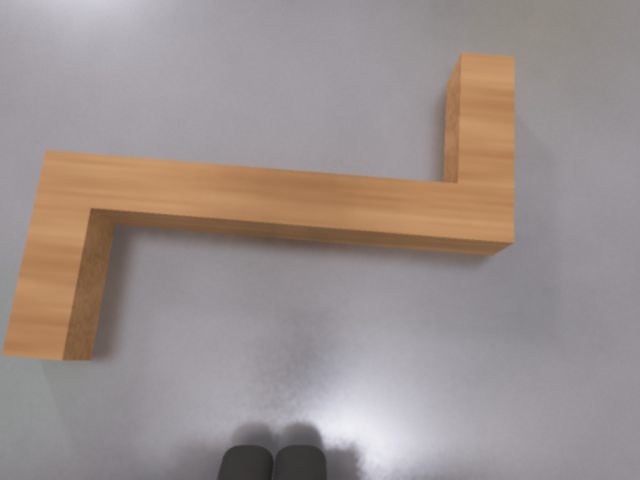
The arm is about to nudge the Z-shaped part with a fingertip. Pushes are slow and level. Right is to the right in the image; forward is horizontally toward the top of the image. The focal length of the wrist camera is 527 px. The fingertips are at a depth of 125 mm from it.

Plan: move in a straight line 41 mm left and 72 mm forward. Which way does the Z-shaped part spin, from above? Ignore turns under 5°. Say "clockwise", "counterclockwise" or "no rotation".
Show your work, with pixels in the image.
The push goes from (274, 457) to (126, 169).
In the image, it goes mostly up.
The center of mass is at (278, 205). Projected to the push's height, it's at (277, 201).
The push's line passes left of the center of mass.
Pushing up, left of the center of mass, turns it clockwise.
Answer: clockwise
